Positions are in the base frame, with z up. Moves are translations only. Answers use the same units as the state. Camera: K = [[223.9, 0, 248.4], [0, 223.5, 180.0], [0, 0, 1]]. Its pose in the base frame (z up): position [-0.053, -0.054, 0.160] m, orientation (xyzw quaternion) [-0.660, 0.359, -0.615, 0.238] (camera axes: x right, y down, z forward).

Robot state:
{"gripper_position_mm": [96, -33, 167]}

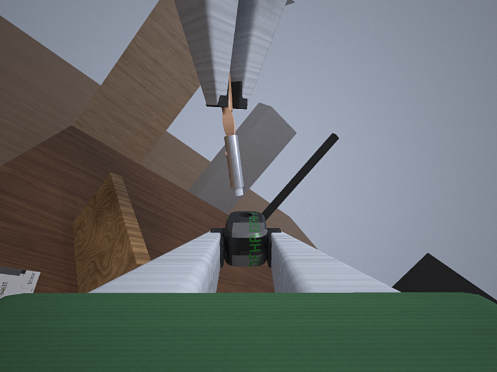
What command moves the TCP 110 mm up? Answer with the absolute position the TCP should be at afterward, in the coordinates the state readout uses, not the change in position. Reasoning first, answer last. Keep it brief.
Now at [96, -33, 167]
Move by [0, 0, 110]
x: 96 + 0 = 96
y: -33 + 0 = -33
z: 167 + 110 = 277
Final answer: [96, -33, 277]
